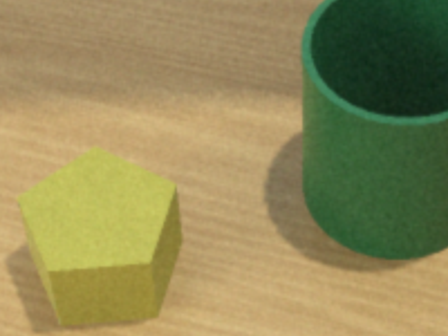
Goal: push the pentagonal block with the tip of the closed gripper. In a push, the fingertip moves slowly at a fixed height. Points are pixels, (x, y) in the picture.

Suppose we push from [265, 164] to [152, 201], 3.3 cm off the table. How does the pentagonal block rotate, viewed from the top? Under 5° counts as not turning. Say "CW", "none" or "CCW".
none
